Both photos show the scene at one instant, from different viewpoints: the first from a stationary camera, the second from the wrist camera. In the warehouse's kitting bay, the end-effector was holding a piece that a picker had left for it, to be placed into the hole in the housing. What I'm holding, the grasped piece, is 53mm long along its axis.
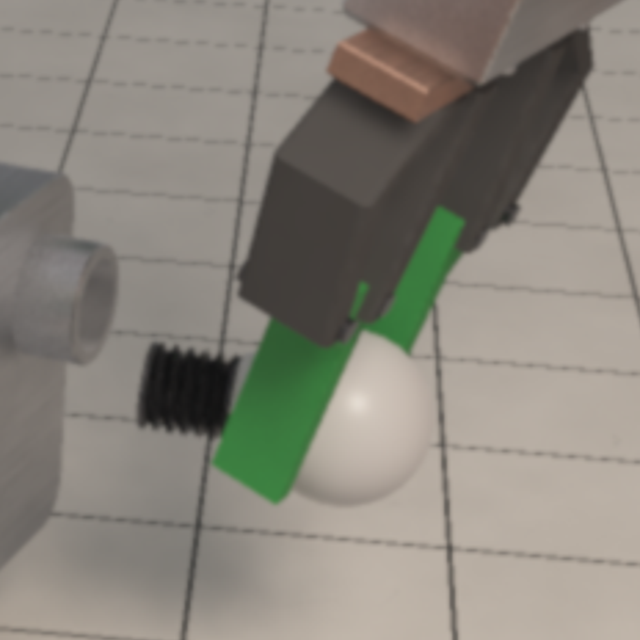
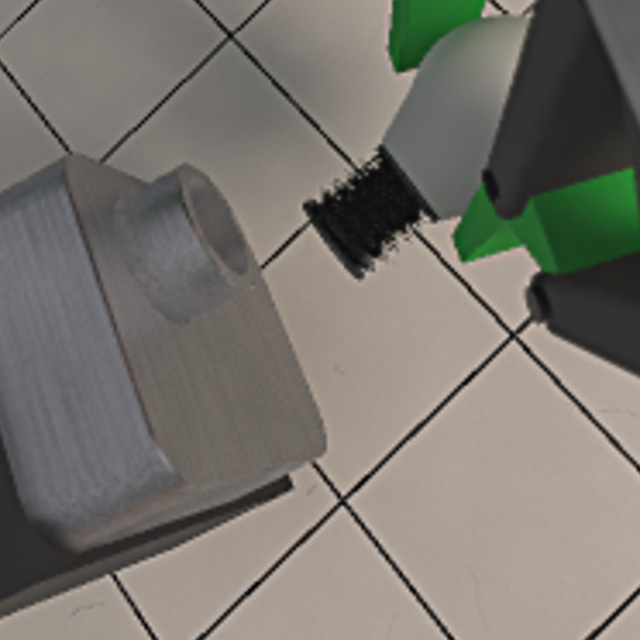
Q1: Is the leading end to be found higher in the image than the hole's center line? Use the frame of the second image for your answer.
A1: No

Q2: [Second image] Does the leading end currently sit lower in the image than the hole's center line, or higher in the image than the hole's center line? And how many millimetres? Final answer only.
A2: Lower, 11 mm

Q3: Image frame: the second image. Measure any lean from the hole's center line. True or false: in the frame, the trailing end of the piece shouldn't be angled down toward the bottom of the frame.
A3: False

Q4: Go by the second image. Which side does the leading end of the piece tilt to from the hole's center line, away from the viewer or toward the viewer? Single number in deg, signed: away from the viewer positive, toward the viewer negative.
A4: -6

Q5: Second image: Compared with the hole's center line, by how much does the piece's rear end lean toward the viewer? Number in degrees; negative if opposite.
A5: -6

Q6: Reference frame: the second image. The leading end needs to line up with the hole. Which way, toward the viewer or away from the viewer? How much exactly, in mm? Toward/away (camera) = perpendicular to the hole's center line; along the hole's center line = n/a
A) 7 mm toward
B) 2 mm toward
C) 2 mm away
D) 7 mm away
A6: A
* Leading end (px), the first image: (145, 384)
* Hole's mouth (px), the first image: (96, 304)
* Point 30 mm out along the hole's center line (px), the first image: (248, 334)
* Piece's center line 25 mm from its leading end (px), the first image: (279, 407)
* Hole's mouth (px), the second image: (219, 225)
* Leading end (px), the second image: (330, 242)
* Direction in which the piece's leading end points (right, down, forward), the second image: [-0.80, 0.61, -0.01]
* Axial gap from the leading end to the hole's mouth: 14 mm
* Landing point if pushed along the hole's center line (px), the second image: (260, 279)
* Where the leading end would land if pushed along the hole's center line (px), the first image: (76, 370)

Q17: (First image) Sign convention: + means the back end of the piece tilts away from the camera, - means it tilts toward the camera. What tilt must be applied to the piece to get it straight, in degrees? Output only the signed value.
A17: -11

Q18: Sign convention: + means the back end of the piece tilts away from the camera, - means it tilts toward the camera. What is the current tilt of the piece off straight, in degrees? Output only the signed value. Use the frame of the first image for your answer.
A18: +11

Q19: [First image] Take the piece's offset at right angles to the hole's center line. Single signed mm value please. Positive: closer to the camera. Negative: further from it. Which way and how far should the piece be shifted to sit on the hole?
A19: -4

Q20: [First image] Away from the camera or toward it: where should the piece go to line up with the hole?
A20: Away from it
